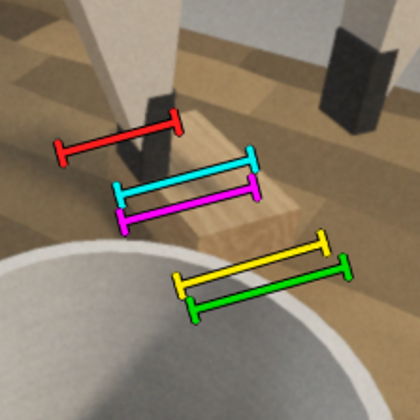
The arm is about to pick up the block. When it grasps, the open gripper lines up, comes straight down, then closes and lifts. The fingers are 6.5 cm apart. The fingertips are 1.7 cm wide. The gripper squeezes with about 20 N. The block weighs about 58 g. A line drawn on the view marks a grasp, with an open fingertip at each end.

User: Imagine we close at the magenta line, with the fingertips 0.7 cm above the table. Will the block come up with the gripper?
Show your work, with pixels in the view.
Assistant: Open fingertips: (122, 222) and (254, 187)
Way in: clear.
The fingers overlap it by 1.9 cm from their tips.
Width at the pads: 4.4 cm
Once gripped, the pads press on it head-on.
Weight: about 58 g
Center of mass: (194, 190), 0.1 cm horizontally from the middle of where it's gripped
The pads can hold that.
Answer: Yes
